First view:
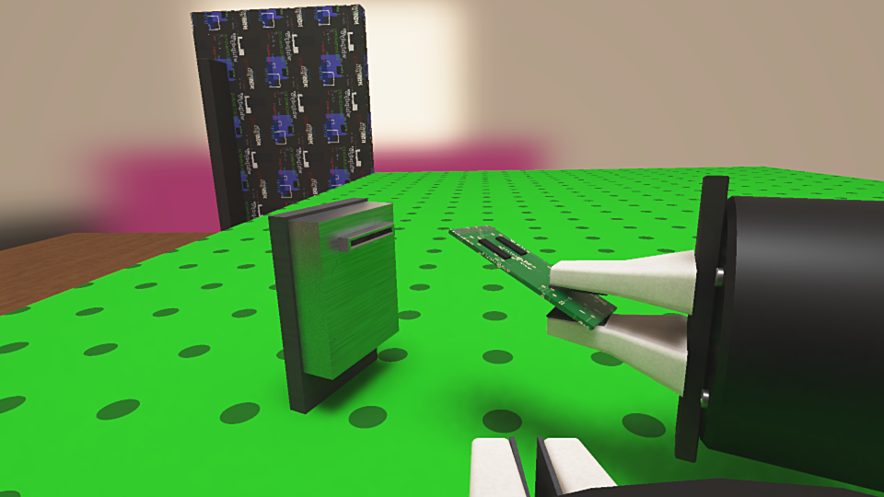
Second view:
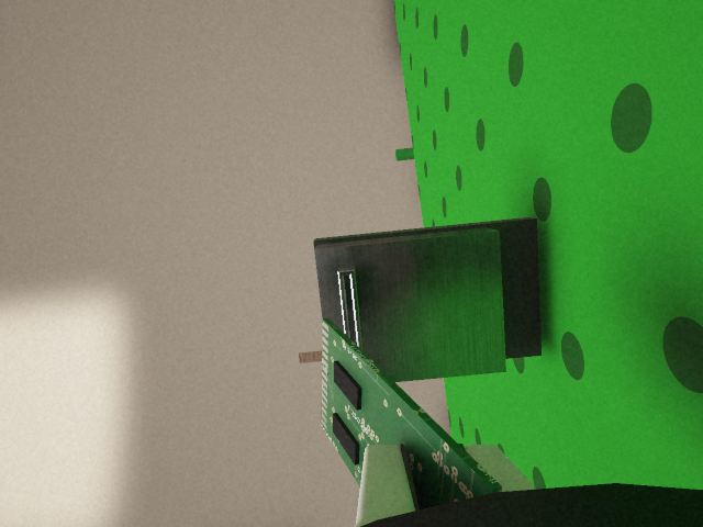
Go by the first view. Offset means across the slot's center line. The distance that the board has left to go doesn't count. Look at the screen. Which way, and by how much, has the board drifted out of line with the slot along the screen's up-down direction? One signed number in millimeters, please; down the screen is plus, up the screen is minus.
-6.6 mm
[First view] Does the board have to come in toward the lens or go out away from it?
out
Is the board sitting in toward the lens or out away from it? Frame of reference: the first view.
in
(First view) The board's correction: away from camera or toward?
Away from the camera.
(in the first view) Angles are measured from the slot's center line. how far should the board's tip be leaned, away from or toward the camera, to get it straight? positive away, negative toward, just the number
-4°
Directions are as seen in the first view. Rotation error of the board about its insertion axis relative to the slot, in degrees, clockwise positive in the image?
+6
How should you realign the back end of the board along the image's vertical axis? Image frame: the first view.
Tilt it up
